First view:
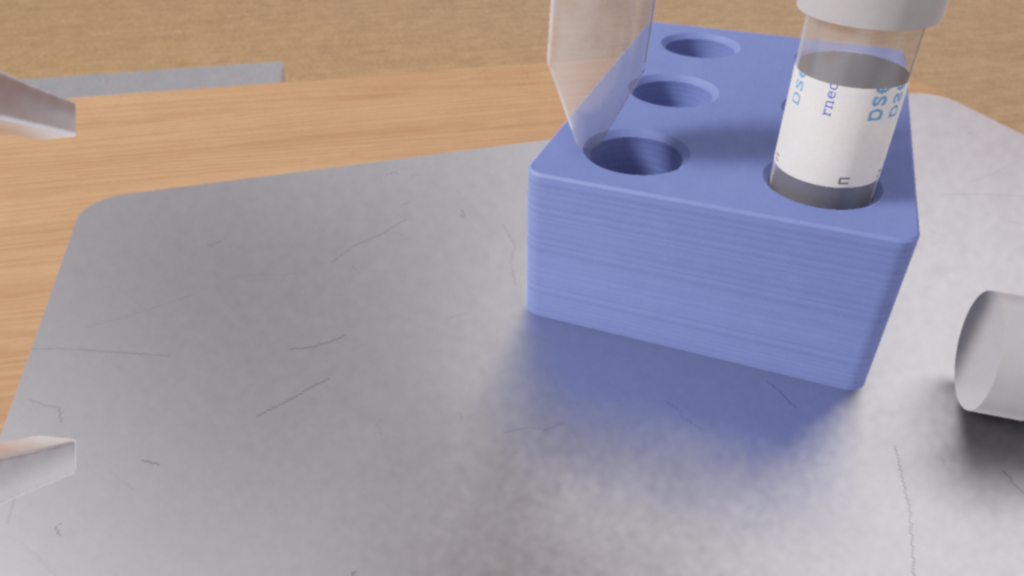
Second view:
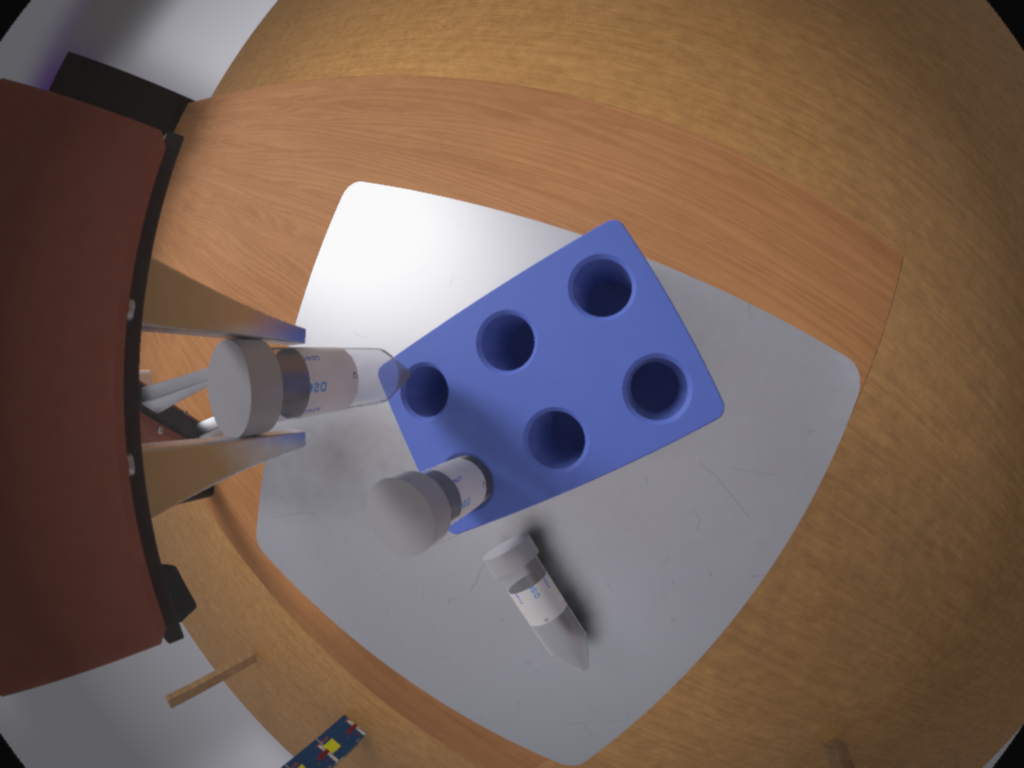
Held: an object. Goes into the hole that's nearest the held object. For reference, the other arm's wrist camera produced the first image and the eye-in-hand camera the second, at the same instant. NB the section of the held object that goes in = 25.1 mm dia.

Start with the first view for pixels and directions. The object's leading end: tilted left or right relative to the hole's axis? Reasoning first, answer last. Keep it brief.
Leading end at [587, 143]
30 mm back along its center line: [599, 33]
If it were straight, that would be at [594, 32]
The difference has a component of 5.1 px right
At about 4.03 px/mm, that's 5.1 / 4.03 = 1.3 mm
Its tail end leans asin(1.3 / 30) = 2° that way, so its leading end points left
Final answer: left
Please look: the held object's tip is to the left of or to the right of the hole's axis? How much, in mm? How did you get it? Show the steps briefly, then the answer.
Leading end at [587, 143], hole at [636, 150]
Gap along the axis ≈ 2.1 mm
Pushed straight in, it lands at [587, 150]
Its miss has a component of 48.7 px left
Scale that way ≈ 3.66 px/mm
Offset = 48.7 / 3.66 = 13.3 mm
Final answer: 13.3 mm left
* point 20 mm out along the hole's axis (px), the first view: [643, 79]
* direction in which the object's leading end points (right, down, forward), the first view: [-0.04, 0.79, 0.61]
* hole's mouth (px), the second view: [424, 391]
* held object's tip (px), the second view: [405, 373]
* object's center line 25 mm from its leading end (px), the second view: [372, 376]
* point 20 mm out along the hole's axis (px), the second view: [399, 393]
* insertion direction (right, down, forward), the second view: [0.35, -0.03, 0.94]
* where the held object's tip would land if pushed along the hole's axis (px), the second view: [407, 373]
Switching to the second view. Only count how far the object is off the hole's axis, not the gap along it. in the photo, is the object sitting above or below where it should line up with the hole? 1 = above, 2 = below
1
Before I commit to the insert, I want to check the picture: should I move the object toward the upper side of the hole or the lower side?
Move it toward the lower side in the picture.
